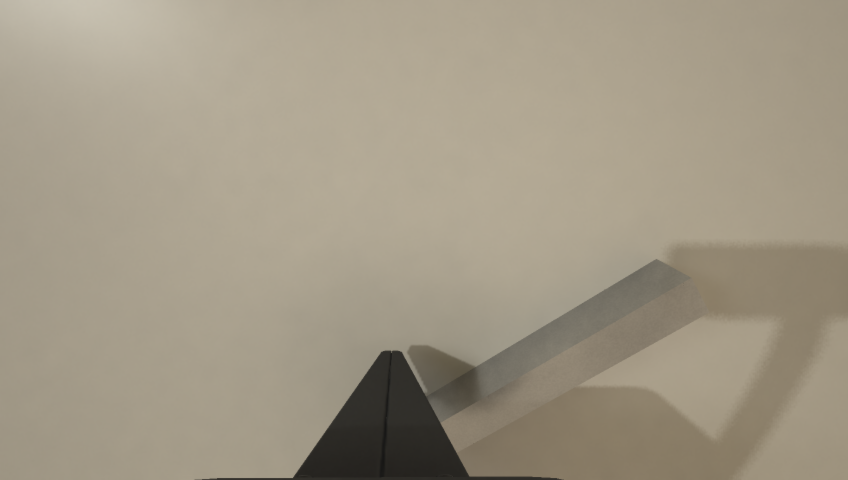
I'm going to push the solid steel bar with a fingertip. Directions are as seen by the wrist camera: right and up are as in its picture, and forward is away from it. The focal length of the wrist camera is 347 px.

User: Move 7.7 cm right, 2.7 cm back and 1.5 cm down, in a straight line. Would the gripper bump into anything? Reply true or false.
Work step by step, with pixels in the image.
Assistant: Path of the gripper's tip: (391, 353) to (623, 427)
Height above the table: 1.1 cm to 4.2 cm
Nothing is in the way.
Answer: false
